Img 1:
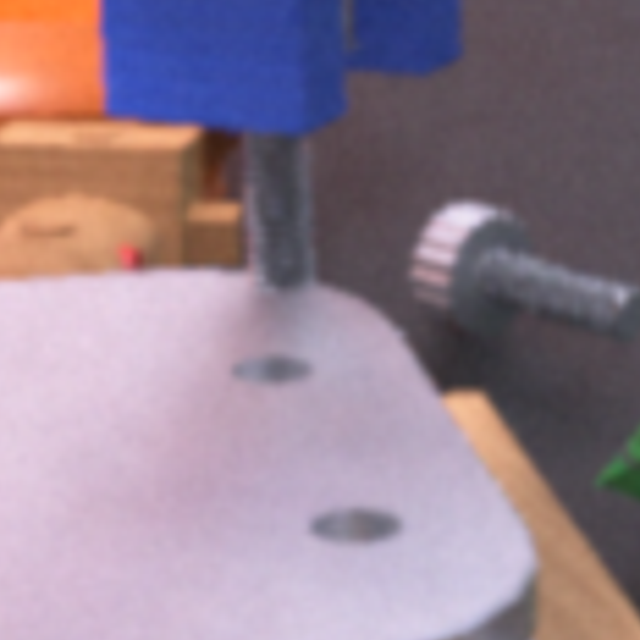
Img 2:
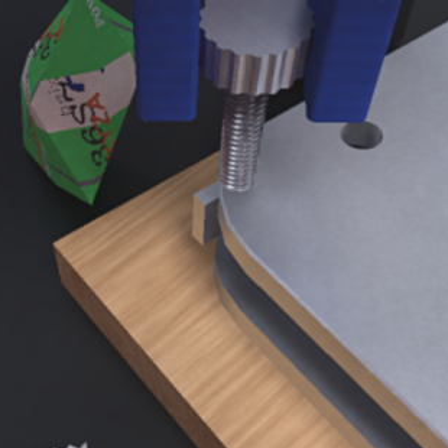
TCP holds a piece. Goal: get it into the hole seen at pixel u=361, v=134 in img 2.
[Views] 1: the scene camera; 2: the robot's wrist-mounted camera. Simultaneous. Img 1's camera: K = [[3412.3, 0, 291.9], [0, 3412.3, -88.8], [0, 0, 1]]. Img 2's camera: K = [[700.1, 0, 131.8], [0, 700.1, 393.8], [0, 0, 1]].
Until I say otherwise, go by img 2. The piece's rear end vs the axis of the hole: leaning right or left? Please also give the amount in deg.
right, 1 degree
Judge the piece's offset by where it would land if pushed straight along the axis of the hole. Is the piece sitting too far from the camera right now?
No
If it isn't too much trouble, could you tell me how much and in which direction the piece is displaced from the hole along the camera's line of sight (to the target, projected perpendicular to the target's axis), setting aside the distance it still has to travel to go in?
13.7 mm toward the camera
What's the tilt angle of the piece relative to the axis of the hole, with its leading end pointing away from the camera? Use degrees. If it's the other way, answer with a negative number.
0
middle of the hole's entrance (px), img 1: (272, 369)
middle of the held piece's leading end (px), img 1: (282, 283)
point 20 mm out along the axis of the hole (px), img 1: (266, 131)
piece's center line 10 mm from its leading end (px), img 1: (277, 173)
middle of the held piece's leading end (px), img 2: (236, 178)
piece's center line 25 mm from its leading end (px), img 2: (255, 30)
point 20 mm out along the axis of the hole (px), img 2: (395, 17)
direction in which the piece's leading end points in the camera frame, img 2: [0.04, 0.47, 0.88]
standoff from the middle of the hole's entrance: 0.2 mm
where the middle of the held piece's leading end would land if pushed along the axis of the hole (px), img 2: (236, 179)
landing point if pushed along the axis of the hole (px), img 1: (282, 285)
